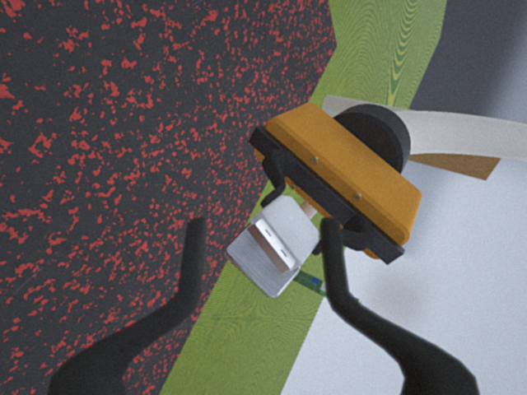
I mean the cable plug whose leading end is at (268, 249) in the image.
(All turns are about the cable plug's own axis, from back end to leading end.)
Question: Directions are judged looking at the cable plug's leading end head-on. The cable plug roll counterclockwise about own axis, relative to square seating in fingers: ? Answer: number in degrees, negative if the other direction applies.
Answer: -11.8
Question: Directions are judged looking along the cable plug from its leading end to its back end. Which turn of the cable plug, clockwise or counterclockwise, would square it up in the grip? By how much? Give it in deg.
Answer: 11.8° counterclockwise
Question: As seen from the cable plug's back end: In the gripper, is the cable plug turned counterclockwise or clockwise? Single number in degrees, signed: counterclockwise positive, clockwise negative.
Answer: 11.8
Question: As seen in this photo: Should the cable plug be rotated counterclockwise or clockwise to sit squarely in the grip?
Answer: counterclockwise
